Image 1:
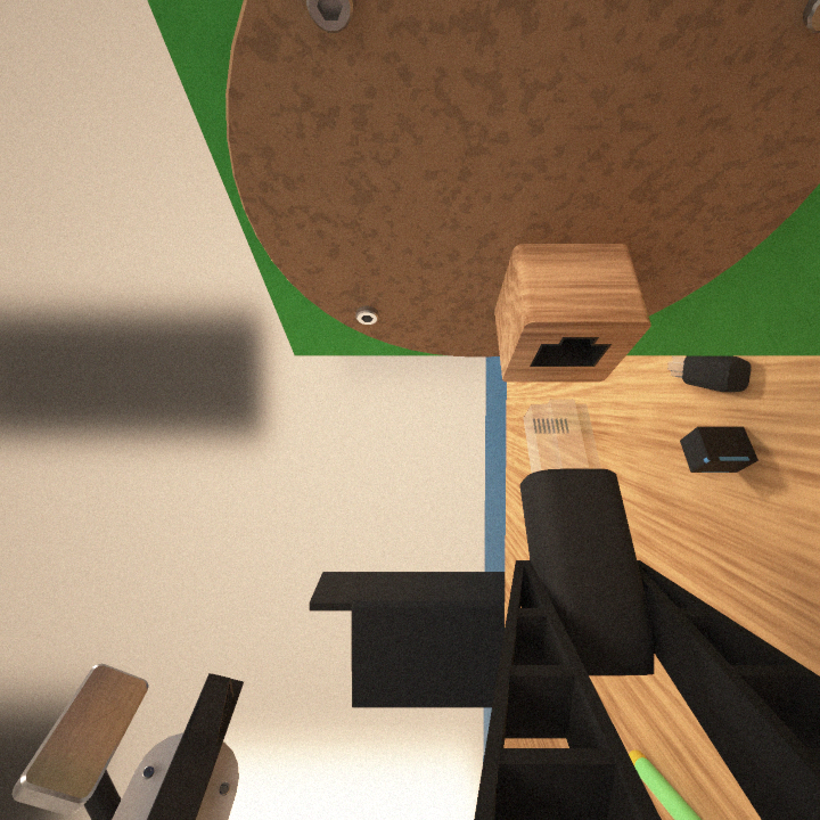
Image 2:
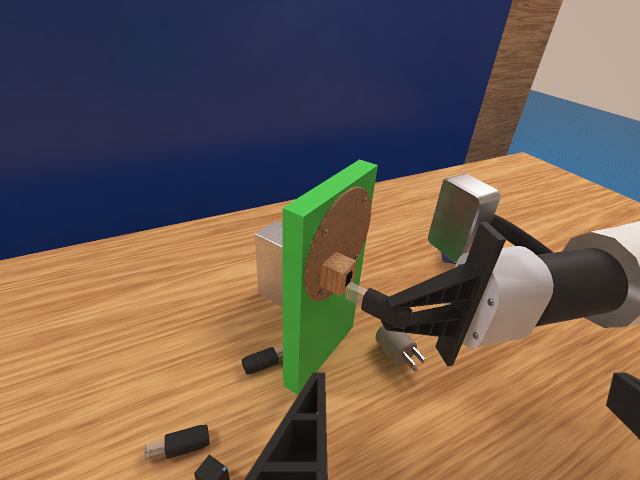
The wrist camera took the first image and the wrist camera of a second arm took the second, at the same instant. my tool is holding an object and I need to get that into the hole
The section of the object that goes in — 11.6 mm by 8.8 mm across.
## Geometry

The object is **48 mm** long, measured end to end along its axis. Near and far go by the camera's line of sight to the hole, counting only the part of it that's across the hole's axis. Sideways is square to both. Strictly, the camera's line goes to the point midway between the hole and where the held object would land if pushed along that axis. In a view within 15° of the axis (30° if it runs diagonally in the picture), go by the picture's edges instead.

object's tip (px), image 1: (553, 410)
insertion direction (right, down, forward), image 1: [0.00, -0.90, 0.44]
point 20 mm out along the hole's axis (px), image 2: (371, 289)
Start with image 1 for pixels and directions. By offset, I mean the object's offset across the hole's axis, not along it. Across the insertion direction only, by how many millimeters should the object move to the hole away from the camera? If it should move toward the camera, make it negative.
-10.7 mm
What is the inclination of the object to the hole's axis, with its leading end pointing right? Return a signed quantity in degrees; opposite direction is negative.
-1
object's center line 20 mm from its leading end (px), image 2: (371, 301)
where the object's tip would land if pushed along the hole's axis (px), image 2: (340, 286)
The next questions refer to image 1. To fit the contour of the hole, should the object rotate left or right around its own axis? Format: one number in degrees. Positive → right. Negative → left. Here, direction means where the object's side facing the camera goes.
0
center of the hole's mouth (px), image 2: (348, 278)
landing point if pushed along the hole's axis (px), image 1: (549, 384)
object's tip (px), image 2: (347, 289)
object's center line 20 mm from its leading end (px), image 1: (570, 502)
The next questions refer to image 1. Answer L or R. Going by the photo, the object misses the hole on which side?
L
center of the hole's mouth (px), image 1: (569, 355)
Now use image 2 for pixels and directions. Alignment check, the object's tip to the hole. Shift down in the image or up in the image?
up
